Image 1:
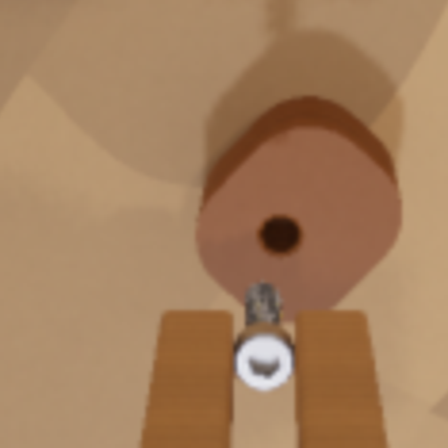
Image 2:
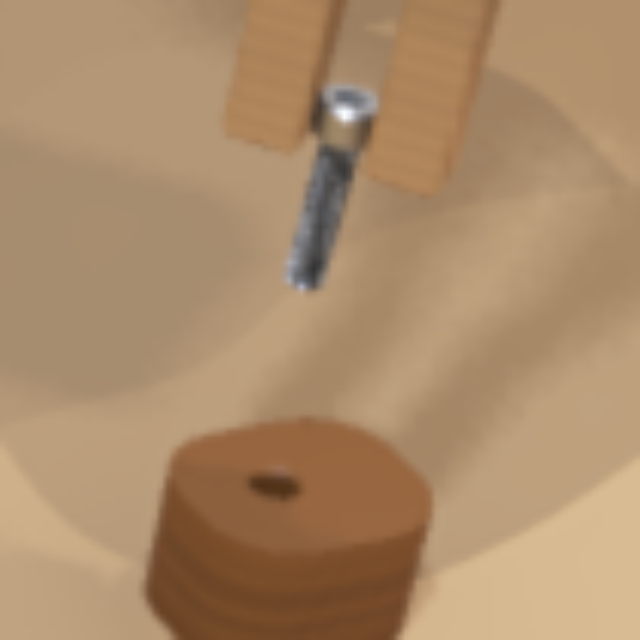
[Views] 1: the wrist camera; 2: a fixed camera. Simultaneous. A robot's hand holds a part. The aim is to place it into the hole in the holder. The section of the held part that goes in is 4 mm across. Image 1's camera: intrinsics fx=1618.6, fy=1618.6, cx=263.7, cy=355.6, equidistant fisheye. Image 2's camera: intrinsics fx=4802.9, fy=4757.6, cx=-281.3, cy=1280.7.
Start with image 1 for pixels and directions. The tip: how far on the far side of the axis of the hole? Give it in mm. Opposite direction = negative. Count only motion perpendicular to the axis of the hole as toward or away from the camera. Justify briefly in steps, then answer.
Image 1: tip at (262, 297), hole at (280, 235)
Image 2: tip at (303, 281), hole at (276, 482)
Let g be the gap along the axis, d the offset away from image 1's camera, and s the offset to the right in image 1
s ≈ -1.7 mm
In image 1 it looks 7.0 mm out along the axis: 0.34 g + 0.94 d + 0.01 s = 7.0
In image 2 it looks 18.8 mm out along the axis: 0.84 g - 0.52 d - 0.11 s = 18.8
Solving: g = 21.9 mm, d = -0.4 mm
So: -0.4
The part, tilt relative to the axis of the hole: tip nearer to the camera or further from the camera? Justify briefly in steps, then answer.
If it were straight, the part would be seen about 22° from end-on
It's seen about 20° from end-on
Its tail end leans 22 - 20 = 2° nearer to the camera, so its tip points further from the camera
So: Further
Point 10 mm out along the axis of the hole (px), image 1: (279, 264)
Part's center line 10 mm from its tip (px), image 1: (263, 330)
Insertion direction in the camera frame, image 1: [0.02, -0.41, 0.91]
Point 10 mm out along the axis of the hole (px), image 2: (295, 395)
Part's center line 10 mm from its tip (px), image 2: (328, 187)
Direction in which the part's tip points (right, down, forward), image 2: [-0.15, 0.74, 0.66]
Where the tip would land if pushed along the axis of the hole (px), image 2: (261, 475)
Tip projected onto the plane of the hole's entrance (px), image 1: (266, 231)
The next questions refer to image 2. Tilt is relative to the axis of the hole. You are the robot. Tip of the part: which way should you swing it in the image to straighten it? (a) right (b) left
a
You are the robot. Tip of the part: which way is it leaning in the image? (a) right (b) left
b
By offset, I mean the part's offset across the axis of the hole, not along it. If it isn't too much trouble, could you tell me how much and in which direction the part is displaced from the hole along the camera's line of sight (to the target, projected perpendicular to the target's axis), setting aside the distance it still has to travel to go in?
0.8 mm away from the camera
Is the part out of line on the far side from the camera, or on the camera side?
On the far side from the camera, 0.8 mm.
